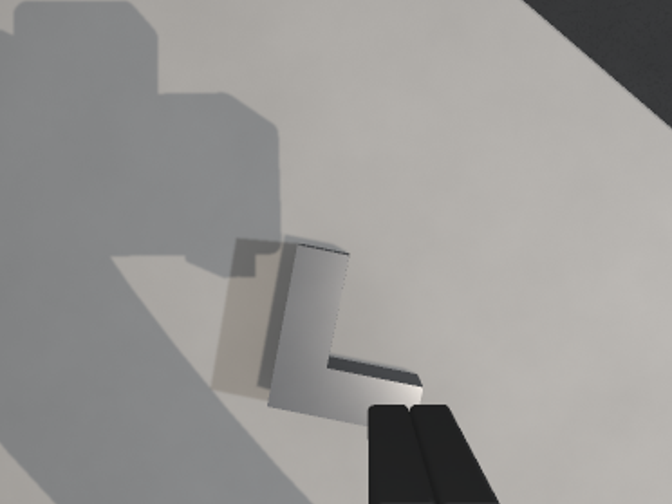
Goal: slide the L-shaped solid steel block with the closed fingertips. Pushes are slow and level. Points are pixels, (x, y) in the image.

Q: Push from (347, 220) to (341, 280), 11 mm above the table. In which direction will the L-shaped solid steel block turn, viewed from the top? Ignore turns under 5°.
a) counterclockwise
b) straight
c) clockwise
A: b
